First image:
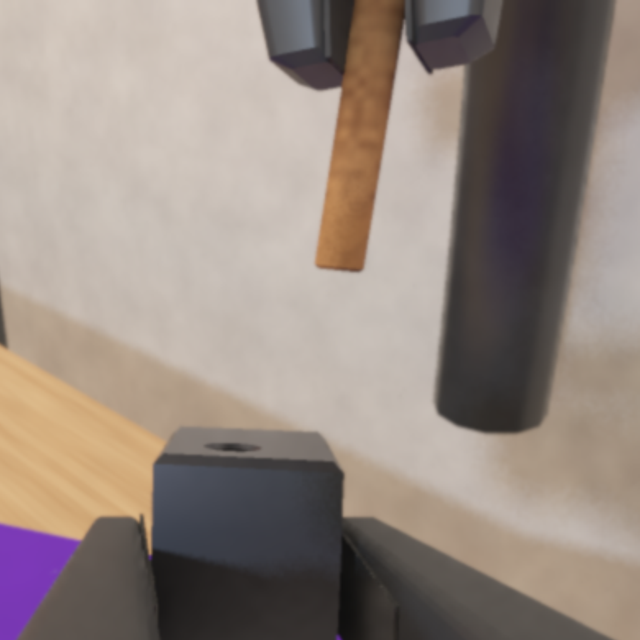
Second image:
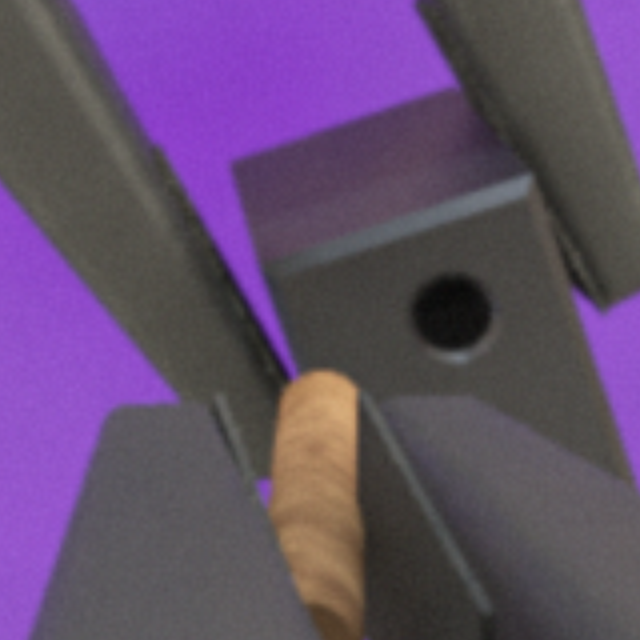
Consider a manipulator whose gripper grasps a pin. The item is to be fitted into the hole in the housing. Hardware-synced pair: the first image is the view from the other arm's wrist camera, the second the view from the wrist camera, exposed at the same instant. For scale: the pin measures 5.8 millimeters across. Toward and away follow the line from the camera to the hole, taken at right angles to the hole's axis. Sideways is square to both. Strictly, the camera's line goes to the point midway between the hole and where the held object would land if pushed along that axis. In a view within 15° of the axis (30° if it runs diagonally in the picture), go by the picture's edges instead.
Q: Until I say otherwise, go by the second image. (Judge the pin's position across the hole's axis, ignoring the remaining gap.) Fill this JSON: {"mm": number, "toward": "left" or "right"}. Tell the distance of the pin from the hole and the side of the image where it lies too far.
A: {"mm": 11.7, "toward": "left"}
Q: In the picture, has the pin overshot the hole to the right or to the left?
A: It has overshot to the left.
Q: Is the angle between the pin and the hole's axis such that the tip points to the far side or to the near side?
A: far side
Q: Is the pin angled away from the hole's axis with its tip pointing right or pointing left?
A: right
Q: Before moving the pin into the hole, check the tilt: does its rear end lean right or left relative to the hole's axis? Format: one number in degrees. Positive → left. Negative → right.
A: 5.8
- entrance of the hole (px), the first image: [232, 447]
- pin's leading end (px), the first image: [338, 270]
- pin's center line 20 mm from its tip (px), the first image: [365, 100]
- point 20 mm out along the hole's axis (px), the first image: [237, 294]
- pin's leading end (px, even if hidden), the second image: [322, 410]
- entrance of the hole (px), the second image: [454, 317]
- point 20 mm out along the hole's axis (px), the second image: [500, 398]
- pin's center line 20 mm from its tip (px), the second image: [316, 507]
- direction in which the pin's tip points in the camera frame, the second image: [0.21, -0.15, 0.97]
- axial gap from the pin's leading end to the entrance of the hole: 23.0 mm
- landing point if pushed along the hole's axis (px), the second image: [292, 316]
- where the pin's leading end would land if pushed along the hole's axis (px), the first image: [330, 456]
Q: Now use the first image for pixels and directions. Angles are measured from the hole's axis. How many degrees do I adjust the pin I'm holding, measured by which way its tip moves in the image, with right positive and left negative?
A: 6.2°
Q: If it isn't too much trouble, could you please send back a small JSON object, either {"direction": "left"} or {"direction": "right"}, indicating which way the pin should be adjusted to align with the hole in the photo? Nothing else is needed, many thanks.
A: {"direction": "left"}
